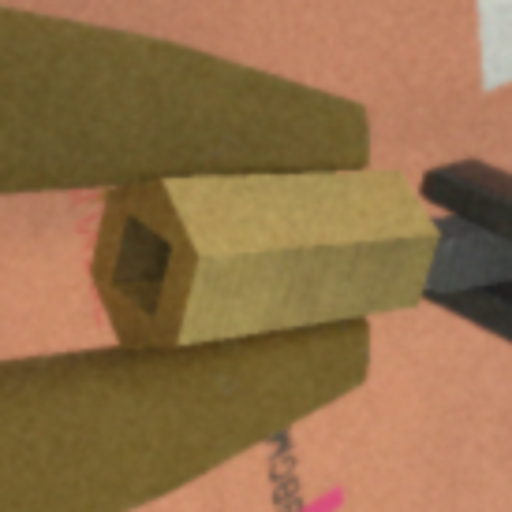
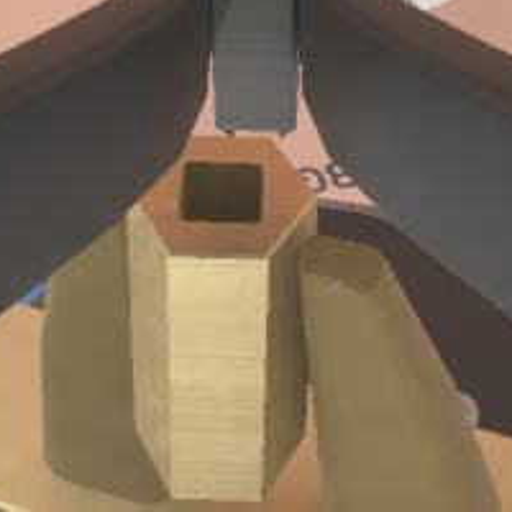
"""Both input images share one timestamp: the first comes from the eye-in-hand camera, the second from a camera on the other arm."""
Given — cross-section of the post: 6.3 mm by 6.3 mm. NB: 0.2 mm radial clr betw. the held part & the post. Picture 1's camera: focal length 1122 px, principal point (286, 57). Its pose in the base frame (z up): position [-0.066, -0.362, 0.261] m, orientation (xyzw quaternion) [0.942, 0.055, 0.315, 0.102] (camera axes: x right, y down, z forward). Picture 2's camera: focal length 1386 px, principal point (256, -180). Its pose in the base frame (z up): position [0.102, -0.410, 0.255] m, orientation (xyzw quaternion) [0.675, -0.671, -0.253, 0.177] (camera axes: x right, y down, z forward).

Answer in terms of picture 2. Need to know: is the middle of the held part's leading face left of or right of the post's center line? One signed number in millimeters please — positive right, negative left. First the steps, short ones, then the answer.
Leading end at (221, 191), post at (258, 116)
Gap along the axis ≈ 7.4 mm
Pushed straight on, it lands at (218, 124)
Its miss has a component of 39.7 px left
Scale that way ≈ 12.59 px/mm
Offset = 39.7 / 12.59 = 3.2 mm
=> -3.2

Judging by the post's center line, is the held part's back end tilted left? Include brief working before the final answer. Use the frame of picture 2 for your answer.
Leading end at (221, 191)
30 mm back along its center line: (220, 429)
If it were straight, that would be at (231, 424)
The difference has a component of 11.5 px left
At about 10.78 px/mm, that's 11.5 / 10.78 = 1.1 mm
Its back end leans asin(1.1 / 30) = 2° that way, so its leading end points right
=> yes
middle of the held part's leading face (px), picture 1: (381, 241)
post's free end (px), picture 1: (415, 257)
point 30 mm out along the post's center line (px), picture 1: (193, 290)
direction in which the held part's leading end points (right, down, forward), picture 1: [0.73, 0.05, 0.69]
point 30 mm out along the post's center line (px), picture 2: (264, 363)
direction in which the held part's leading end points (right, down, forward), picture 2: [0.02, -0.87, -0.50]
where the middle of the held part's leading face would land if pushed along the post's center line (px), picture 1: (429, 235)

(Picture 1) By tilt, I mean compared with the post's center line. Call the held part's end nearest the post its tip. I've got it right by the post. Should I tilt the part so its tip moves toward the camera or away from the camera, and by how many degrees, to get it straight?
Tip toward the camera, 2°

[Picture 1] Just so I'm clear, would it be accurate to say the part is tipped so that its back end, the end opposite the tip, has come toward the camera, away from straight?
Yes

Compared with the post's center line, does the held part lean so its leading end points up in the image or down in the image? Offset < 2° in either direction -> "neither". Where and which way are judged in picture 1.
neither

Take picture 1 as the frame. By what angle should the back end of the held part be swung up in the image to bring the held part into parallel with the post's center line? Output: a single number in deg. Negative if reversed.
-1
